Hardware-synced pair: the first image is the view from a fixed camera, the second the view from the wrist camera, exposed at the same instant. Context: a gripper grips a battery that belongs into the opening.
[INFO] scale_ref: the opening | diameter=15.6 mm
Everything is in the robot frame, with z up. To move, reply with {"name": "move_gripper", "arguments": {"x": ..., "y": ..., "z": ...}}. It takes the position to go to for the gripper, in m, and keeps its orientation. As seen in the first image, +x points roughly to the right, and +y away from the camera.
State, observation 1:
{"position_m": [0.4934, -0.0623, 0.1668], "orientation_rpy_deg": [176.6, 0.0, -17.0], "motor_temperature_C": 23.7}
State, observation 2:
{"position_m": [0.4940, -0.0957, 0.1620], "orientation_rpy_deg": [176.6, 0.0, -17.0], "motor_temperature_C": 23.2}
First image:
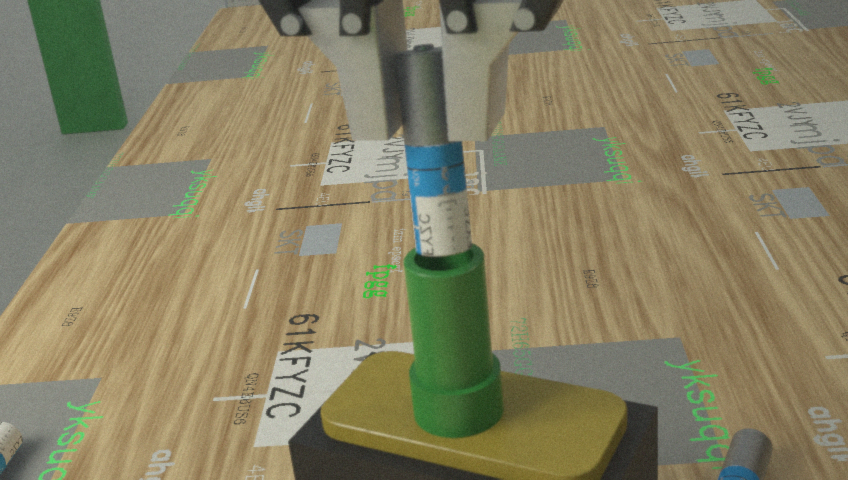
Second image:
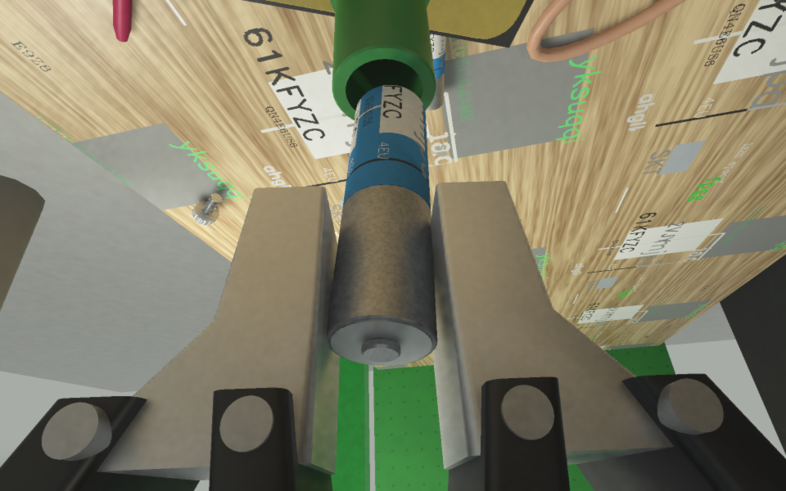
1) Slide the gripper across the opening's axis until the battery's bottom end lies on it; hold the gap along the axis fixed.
{"name": "move_gripper", "arguments": {"x": 0.4937, "y": -0.0927, "z": 0.1620}}
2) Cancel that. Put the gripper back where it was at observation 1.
{"name": "move_gripper", "arguments": {"x": 0.4934, "y": -0.0623, "z": 0.1668}}
